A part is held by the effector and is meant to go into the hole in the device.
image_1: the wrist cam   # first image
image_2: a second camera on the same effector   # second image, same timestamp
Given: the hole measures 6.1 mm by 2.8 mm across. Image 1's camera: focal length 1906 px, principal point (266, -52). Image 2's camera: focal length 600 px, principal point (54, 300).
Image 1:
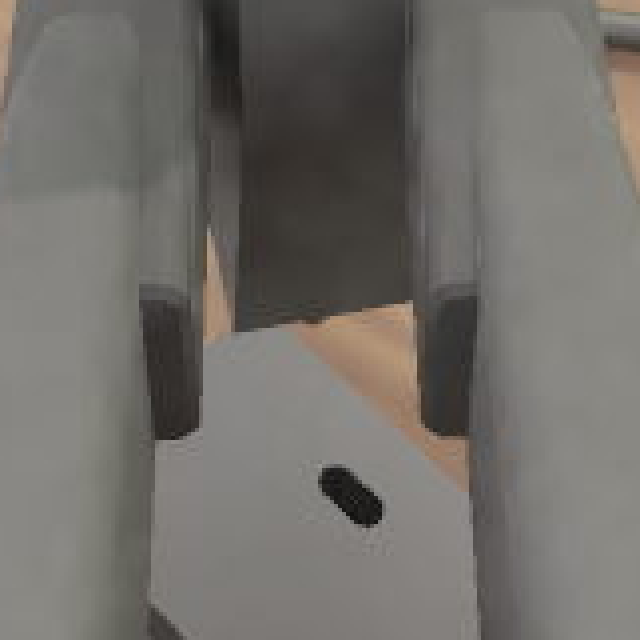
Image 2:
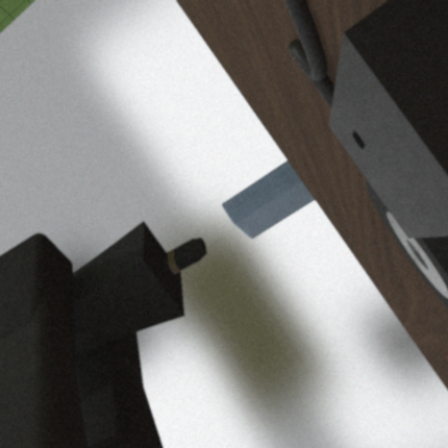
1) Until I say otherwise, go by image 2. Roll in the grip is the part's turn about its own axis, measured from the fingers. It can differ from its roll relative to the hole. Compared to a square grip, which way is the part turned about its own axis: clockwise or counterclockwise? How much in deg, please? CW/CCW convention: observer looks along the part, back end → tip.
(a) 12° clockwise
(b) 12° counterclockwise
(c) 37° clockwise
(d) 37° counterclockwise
b
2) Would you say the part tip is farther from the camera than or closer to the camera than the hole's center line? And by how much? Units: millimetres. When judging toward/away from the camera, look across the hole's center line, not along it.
farther, 2.5 mm
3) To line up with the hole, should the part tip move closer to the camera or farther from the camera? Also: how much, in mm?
closer, 2.5 mm
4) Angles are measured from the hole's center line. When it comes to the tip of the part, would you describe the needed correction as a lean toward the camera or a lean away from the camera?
Away
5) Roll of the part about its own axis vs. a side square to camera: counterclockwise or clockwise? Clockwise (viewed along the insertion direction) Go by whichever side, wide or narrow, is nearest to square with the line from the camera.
clockwise
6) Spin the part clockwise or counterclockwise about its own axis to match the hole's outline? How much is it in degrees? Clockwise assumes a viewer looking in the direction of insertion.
counterclockwise, 32°
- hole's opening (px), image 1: (350, 495)
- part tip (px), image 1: (309, 301)
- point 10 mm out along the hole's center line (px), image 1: (347, 435)
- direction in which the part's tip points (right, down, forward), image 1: [0.02, 0.72, 0.69]
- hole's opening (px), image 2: (358, 140)
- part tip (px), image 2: (203, 245)
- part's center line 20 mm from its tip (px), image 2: (103, 298)
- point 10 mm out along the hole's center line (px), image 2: (294, 181)
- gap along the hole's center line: 26.6 mm
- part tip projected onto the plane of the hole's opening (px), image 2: (359, 145)
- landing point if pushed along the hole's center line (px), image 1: (322, 477)
